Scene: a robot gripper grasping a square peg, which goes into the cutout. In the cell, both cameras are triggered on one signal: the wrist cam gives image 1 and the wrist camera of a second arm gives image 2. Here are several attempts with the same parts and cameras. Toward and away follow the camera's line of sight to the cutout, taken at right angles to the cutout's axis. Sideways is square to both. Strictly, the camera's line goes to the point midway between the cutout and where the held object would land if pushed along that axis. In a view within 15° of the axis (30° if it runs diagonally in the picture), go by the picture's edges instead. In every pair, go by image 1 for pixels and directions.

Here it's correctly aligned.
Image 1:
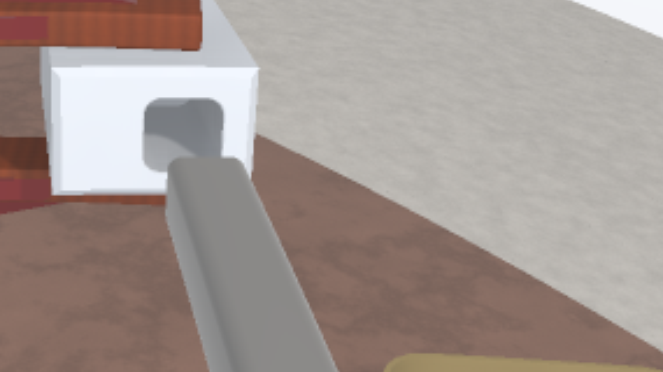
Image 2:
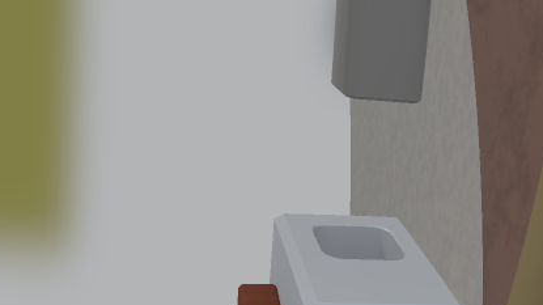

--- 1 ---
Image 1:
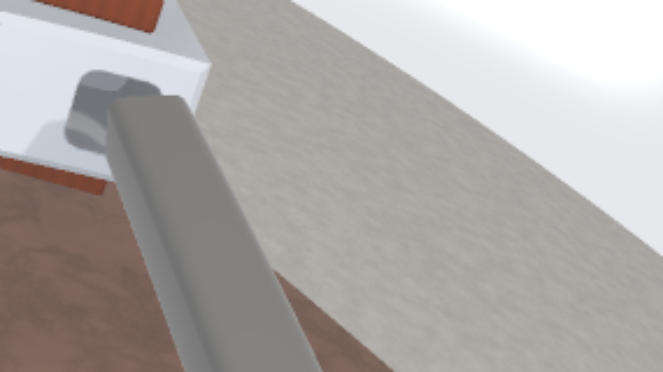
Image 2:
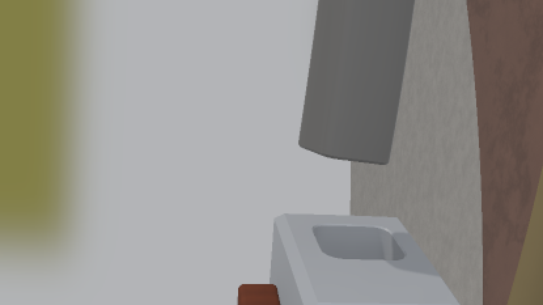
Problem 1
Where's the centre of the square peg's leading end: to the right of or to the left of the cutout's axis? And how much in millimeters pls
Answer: Right, 3.7 mm
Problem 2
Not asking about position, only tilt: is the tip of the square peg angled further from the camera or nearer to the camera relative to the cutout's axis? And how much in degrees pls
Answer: Nearer, 10°
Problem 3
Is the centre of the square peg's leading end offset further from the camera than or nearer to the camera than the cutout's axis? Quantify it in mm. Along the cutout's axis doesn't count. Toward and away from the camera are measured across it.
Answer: Nearer, 1.4 mm
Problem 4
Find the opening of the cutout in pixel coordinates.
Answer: (113, 116)
